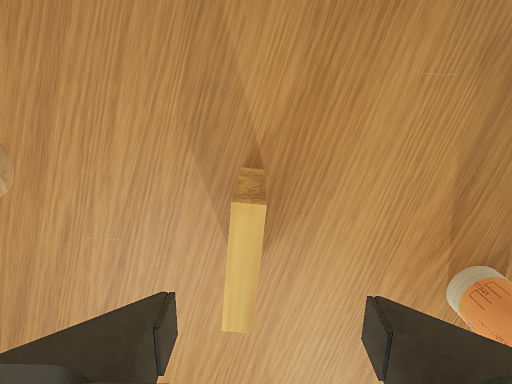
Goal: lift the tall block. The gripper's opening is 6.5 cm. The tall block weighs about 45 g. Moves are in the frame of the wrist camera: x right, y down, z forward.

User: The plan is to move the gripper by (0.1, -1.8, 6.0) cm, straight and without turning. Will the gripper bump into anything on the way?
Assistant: No

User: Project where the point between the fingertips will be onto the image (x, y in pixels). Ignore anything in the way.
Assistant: (266, 238)

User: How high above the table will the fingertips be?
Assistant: 4.6 cm

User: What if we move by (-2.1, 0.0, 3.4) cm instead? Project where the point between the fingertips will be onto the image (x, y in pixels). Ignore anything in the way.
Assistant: (220, 286)

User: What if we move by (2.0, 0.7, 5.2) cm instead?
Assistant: (304, 288)

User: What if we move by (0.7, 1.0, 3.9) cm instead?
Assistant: (280, 304)

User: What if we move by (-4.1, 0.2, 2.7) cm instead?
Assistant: (172, 296)
